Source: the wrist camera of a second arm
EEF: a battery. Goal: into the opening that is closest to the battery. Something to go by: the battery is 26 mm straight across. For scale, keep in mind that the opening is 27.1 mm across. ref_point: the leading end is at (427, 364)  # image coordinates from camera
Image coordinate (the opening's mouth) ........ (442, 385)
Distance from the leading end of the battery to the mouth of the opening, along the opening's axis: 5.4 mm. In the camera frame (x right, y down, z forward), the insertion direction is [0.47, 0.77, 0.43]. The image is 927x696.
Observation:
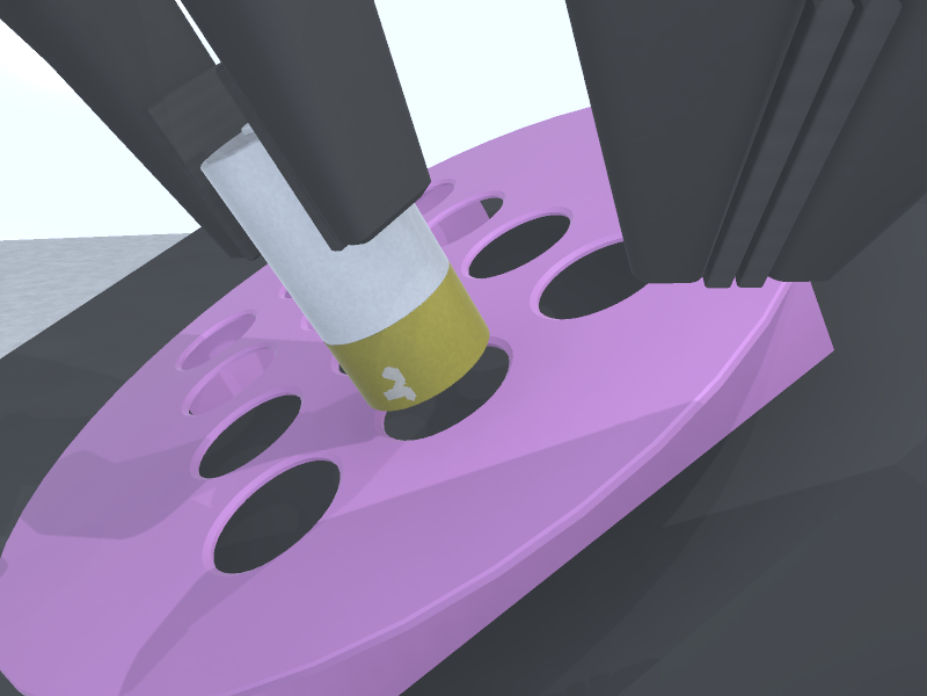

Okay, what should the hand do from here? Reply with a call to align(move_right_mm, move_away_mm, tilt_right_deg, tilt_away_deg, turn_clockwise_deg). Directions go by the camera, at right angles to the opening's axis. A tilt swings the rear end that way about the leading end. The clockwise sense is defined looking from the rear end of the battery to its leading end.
align(0.1, 0.0, 0, 0, 0)
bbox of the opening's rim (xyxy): [379, 339, 506, 436]
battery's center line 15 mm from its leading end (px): (385, 299)
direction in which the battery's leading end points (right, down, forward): [0.47, 0.77, 0.43]
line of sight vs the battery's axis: 65°
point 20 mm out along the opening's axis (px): (387, 300)
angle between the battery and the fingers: 0°
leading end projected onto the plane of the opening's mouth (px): (441, 386)
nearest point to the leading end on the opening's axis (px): (427, 363)
